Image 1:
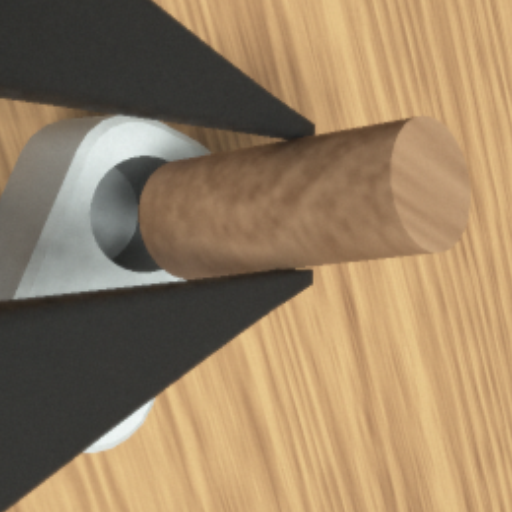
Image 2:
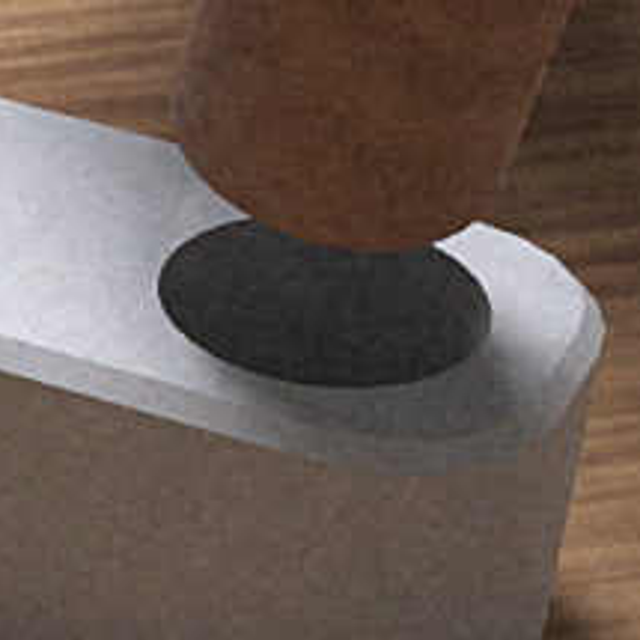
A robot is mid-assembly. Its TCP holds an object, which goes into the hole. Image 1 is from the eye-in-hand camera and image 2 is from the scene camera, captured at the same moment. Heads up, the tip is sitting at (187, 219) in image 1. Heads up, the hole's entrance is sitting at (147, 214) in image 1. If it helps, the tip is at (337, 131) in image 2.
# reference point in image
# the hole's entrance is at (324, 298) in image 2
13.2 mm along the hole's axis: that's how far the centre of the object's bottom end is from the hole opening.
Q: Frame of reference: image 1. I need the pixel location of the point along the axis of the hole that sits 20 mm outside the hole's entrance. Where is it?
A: (203, 215)
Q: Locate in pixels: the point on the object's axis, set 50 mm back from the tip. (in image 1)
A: (403, 188)
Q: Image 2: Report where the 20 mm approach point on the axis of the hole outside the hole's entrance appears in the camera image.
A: (361, 33)
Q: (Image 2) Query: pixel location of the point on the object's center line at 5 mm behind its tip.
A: (356, 73)
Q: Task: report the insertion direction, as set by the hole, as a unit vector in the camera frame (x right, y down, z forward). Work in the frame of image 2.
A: [-0.02, 0.79, 0.62]
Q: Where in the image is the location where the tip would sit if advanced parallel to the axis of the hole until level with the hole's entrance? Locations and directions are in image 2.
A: (312, 303)
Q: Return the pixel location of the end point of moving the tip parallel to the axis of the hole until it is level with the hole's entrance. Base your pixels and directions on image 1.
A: (151, 218)
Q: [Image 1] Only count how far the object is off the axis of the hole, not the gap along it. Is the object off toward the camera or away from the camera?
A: away from the camera
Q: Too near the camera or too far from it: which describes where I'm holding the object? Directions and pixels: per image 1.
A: Too far from it.
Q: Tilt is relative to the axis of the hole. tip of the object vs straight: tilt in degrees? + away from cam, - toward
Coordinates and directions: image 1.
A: -12°
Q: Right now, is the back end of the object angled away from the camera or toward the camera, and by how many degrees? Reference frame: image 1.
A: Away from the camera, 12 degrees
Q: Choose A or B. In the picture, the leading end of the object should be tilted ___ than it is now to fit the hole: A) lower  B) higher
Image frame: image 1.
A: B
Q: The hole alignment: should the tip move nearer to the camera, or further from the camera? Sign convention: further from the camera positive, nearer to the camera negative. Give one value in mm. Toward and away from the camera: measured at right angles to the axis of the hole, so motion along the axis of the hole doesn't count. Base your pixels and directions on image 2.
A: 1.0
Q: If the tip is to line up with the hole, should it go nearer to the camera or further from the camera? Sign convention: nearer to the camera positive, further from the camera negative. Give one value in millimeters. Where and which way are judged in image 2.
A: -1.0
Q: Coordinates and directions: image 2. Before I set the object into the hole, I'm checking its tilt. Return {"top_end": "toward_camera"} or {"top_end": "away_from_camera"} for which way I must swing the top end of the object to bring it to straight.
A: {"top_end": "away_from_camera"}
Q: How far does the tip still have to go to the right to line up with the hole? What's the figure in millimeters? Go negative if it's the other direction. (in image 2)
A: 0.7
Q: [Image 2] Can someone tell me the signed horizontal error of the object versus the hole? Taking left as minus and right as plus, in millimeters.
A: -0.7 mm
